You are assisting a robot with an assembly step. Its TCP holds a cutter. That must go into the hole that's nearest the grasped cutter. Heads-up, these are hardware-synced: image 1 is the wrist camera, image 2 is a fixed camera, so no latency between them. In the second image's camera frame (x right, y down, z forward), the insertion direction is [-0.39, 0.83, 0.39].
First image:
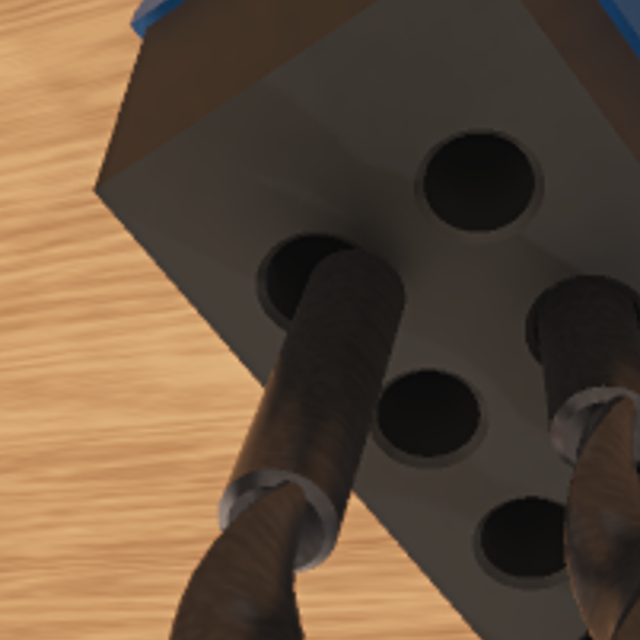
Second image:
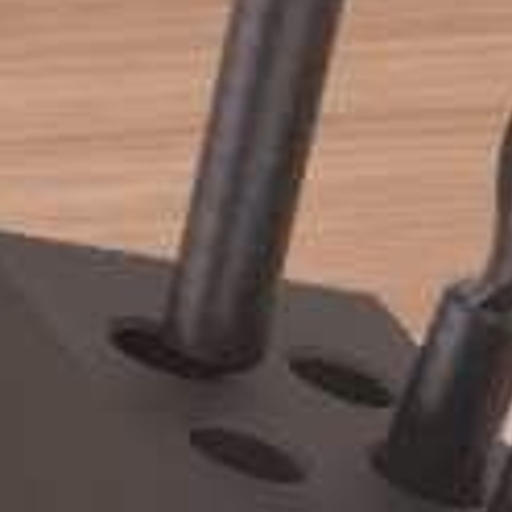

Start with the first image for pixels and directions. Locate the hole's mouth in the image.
[318, 286]
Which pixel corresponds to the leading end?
[357, 290]
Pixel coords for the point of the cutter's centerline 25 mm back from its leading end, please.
[315, 412]
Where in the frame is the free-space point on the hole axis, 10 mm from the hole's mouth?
[313, 337]
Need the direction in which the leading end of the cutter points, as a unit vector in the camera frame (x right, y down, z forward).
[0.21, -0.40, 0.89]
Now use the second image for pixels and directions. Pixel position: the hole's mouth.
[167, 348]
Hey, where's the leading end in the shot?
[209, 357]
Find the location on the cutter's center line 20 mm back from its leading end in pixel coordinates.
[252, 163]
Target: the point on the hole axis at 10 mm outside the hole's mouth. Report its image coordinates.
[200, 257]
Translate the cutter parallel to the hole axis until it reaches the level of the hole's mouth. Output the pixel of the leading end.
[207, 364]
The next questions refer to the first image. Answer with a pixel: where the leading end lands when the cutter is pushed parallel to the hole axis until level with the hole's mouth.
[357, 286]
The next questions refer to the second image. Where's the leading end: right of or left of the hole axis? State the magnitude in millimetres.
4.2 mm right
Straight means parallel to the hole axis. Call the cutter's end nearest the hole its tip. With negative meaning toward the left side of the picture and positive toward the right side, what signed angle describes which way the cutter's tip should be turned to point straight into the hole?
-7°
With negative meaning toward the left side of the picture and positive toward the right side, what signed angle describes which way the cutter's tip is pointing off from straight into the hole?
+7°
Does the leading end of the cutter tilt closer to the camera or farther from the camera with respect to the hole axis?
Closer
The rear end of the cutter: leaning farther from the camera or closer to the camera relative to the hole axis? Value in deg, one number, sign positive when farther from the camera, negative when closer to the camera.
+4
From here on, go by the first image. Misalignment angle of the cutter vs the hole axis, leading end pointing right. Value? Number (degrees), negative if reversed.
+8
